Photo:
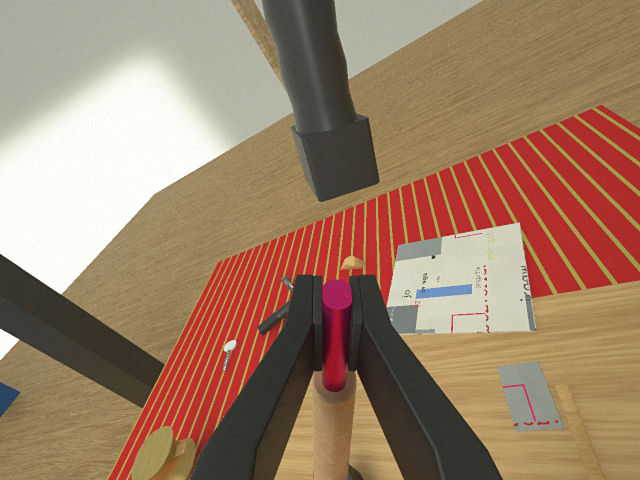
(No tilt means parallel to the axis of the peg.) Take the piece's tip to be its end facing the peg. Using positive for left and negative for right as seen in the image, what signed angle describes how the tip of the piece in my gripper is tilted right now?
-15°
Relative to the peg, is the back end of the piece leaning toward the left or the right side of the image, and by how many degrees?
Toward the left side, 15 degrees
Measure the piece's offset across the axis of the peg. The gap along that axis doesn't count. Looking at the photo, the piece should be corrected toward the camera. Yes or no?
Yes
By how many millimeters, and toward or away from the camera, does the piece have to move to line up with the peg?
2.7 mm toward the camera.
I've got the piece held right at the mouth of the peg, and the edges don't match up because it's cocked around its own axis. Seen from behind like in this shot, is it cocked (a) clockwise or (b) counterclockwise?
b
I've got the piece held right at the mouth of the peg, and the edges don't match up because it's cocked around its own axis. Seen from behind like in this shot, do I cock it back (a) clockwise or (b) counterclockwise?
a
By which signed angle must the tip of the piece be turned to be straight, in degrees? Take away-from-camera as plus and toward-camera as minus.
+3°
